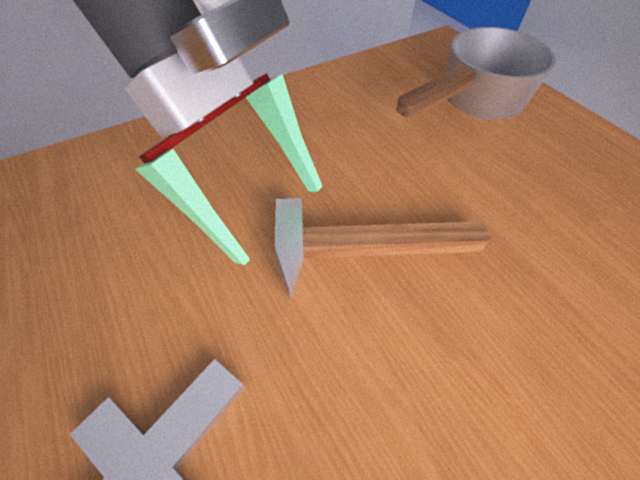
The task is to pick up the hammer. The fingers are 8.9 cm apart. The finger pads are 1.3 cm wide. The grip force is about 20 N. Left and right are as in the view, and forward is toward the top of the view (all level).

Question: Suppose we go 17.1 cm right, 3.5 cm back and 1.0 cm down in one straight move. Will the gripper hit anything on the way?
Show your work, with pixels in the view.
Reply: Path of the gripper's tip: [282, 223] to [492, 265]
Height above the table: 3.7 cm to 2.7 cm
Nothing is in the way.
Answer: No
